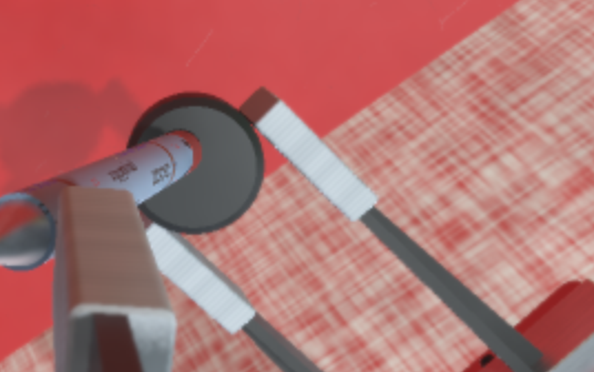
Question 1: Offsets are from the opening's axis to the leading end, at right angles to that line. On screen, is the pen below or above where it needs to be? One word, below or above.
above
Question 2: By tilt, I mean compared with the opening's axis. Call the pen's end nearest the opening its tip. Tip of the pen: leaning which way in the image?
Right
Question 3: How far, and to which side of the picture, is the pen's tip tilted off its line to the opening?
11.4° to the right
